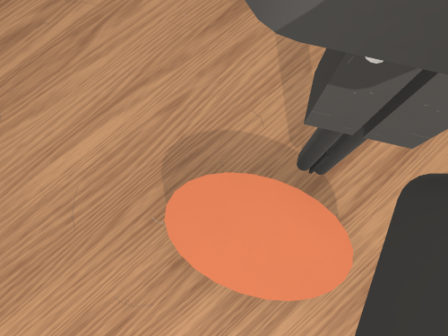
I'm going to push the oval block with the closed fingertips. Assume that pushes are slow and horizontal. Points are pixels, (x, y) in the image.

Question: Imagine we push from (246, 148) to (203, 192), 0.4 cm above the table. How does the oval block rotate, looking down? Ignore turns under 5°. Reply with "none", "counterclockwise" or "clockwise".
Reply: counterclockwise
